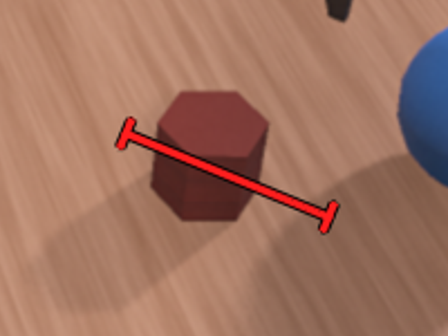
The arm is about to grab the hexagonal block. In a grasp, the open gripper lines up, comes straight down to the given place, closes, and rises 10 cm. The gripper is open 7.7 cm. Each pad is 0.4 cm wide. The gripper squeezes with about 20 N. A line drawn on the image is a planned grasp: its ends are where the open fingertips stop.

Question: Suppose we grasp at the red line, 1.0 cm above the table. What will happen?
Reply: It's held firmly, and lifts cleanly.
